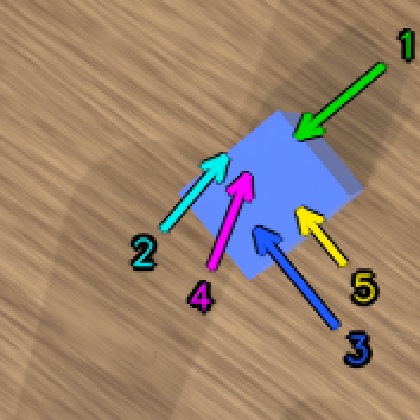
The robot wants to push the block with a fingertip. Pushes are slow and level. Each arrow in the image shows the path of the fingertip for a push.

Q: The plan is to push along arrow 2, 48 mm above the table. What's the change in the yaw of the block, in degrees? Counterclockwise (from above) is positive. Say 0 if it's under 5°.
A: -41
